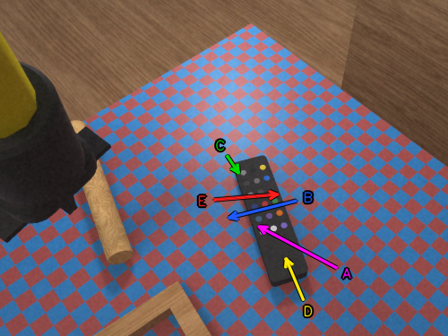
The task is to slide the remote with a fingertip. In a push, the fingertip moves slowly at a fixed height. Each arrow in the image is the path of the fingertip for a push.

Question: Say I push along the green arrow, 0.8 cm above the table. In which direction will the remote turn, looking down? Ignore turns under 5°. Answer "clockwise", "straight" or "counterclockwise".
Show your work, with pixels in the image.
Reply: The push goes from [227, 155] to [238, 172].
In the image, it goes mostly down.
The center of mass is at [268, 216].
The push's line passes through the center of mass.
Pushing down, through the center of mass, slides it with almost no turn.
Answer: straight
